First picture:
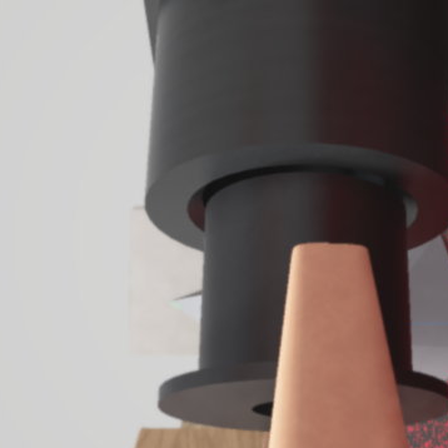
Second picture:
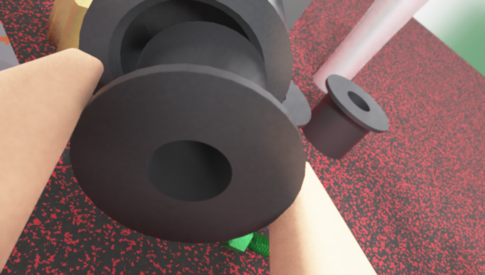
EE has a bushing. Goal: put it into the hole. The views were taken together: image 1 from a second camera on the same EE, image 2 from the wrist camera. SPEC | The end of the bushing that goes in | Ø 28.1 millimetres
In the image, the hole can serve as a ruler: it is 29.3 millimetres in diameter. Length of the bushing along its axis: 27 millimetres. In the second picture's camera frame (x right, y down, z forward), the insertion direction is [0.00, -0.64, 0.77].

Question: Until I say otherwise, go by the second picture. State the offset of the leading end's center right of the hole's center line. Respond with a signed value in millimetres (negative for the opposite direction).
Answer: 3.6
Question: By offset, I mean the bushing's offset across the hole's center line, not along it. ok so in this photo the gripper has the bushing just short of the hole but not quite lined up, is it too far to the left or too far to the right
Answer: too far to the right
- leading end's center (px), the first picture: [306, 215]
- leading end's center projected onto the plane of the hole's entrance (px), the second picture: [202, 79]
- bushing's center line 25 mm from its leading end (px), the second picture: [190, 163]
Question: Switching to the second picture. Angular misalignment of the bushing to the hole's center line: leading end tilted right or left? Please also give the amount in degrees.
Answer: 0°
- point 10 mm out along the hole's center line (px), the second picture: [181, 96]
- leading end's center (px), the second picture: [202, 83]
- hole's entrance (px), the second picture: [187, 70]
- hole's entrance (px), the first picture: [302, 214]
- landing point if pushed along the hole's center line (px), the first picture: [306, 204]
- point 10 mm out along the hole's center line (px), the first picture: [302, 279]
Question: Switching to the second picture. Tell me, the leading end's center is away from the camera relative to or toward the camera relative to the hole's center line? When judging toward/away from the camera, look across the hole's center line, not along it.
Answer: away
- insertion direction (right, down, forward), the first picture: [0.00, -0.93, 0.36]
